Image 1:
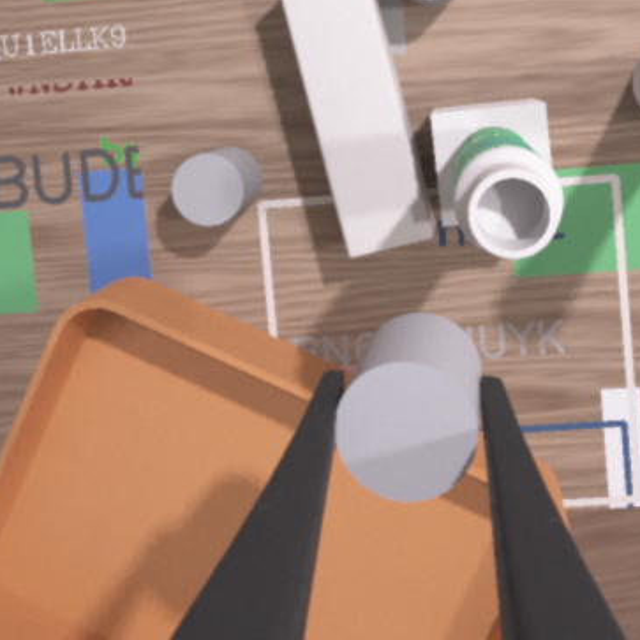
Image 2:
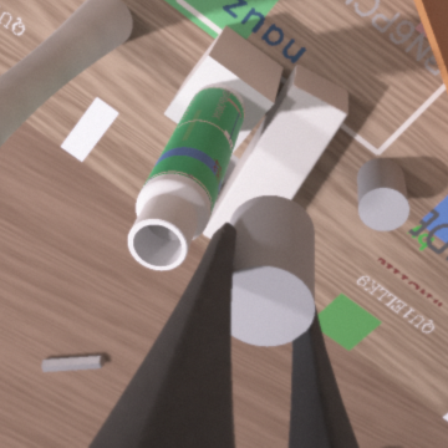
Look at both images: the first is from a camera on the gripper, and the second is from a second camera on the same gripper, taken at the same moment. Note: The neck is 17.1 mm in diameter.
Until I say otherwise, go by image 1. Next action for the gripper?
Swing the held cap's tail end 3° right, pivoting on its leading end. Shift the held cap 17.1 mm right and 29.1 mm up in the image. Then guide it straight on.

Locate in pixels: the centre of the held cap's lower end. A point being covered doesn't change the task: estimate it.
(421, 371)

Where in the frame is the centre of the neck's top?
(513, 214)

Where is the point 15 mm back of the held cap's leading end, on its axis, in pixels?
(413, 400)

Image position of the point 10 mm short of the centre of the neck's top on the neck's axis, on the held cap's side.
(516, 223)

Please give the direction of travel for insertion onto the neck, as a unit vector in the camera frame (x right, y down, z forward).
[0.05, -0.05, 1.00]

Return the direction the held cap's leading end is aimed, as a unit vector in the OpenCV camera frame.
[0.10, -0.07, 0.99]

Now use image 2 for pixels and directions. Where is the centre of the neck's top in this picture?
(157, 245)

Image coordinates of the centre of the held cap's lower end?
(271, 231)

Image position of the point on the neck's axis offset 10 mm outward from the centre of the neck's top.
(147, 268)

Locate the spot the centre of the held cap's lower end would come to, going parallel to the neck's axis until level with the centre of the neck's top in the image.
(272, 223)

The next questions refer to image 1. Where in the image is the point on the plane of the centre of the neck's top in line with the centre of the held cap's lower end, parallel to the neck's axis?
(422, 365)

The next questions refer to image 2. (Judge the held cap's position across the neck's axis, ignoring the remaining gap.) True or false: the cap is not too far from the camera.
True
